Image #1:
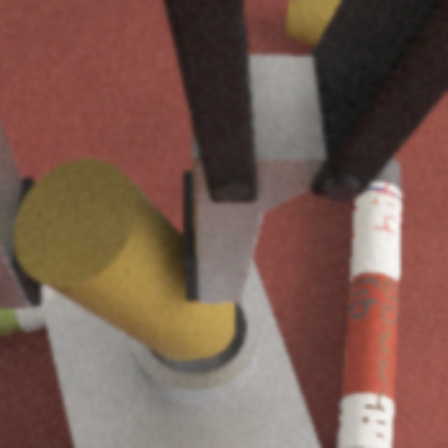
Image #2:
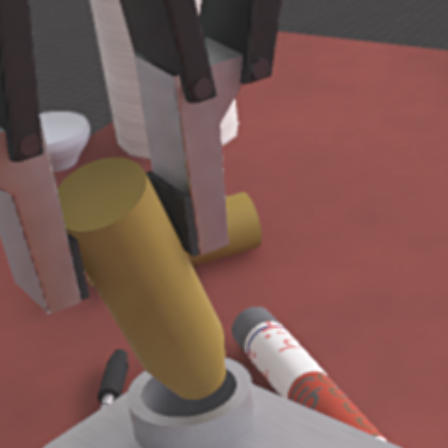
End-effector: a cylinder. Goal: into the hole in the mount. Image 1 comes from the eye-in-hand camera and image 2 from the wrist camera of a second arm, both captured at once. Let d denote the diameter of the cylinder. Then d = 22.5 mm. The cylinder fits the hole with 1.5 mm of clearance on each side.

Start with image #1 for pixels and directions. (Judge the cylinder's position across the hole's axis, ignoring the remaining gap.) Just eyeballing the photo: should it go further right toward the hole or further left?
It should go further left.
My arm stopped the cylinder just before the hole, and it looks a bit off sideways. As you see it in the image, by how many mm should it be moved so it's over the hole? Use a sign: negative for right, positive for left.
+2.4 mm
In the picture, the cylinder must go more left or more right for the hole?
More left
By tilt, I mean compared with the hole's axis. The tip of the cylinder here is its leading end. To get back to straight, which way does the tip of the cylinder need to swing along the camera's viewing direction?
Toward the camera
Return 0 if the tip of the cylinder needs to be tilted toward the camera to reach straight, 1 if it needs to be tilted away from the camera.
0
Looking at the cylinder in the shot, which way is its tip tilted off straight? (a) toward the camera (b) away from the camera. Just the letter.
b
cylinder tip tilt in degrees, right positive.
18.2
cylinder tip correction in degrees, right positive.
-18.2
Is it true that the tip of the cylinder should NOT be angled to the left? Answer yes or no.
no
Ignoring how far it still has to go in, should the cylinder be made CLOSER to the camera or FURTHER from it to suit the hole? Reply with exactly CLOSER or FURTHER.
FURTHER
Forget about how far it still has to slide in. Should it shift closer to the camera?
No
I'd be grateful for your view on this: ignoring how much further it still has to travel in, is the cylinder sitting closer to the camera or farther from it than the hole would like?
closer
